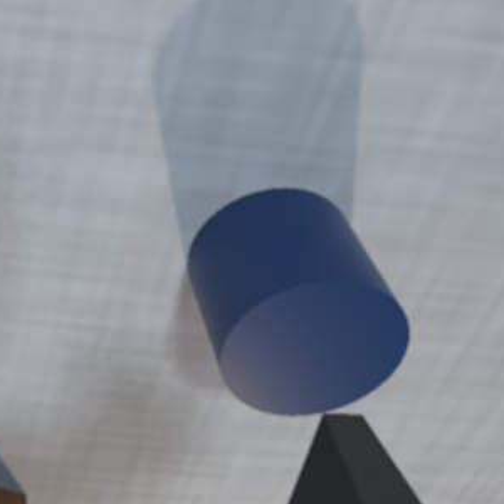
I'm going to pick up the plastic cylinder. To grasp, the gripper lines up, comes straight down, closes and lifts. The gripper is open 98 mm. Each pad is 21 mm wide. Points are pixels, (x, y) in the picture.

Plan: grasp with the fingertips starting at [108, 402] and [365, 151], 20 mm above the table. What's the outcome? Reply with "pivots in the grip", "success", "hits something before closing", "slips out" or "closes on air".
success
